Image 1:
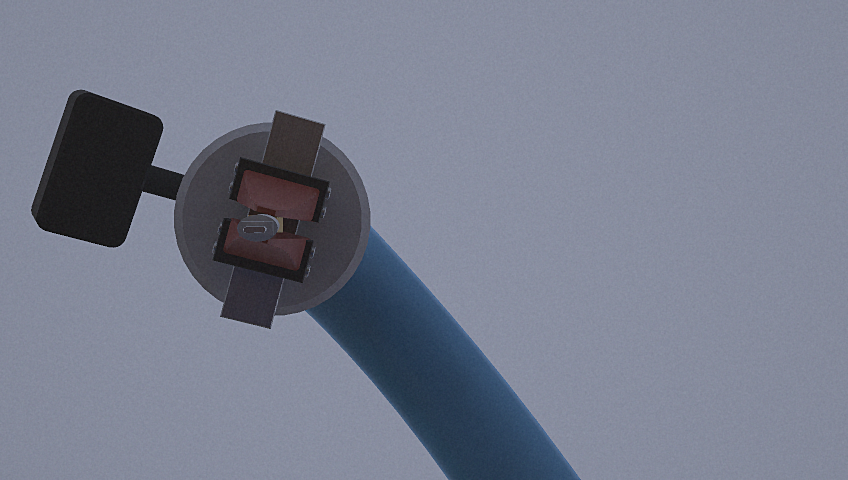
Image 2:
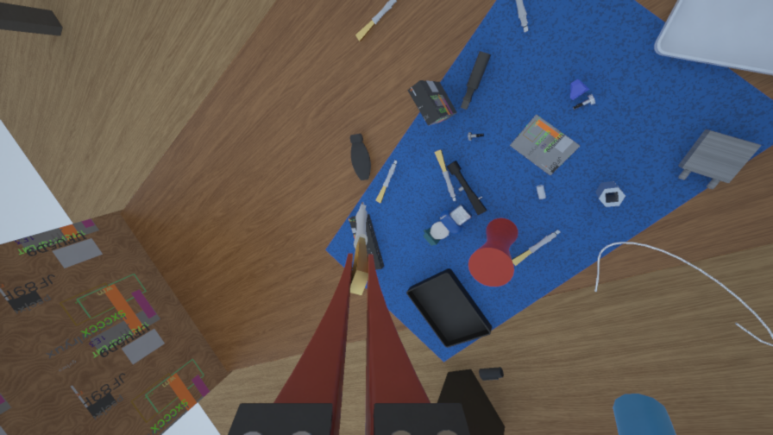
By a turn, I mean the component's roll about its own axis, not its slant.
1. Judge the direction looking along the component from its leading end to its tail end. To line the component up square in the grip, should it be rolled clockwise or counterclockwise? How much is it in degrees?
15.9° clockwise
